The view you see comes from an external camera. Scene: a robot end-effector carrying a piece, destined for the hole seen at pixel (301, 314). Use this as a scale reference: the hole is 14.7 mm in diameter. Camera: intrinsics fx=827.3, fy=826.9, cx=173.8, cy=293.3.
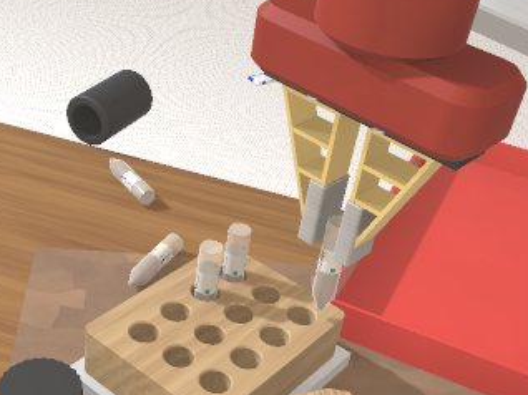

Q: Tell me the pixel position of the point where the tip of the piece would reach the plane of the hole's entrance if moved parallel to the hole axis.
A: (318, 316)

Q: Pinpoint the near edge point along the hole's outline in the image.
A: (299, 323)

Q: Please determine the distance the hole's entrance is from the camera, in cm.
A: 43.1 cm

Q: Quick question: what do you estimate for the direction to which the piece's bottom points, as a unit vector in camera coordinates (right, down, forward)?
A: [-0.08, 0.80, 0.59]

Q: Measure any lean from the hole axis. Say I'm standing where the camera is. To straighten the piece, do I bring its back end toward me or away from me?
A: Toward

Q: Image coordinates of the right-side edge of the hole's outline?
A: (316, 318)

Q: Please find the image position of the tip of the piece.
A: (319, 309)

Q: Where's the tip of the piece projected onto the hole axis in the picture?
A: (303, 308)

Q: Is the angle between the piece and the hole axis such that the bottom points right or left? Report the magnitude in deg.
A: right, 1°

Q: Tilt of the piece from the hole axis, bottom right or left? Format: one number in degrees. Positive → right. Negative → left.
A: 1

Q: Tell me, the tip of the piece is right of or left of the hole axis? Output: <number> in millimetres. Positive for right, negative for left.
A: 8.2

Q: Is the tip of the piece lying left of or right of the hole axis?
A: right
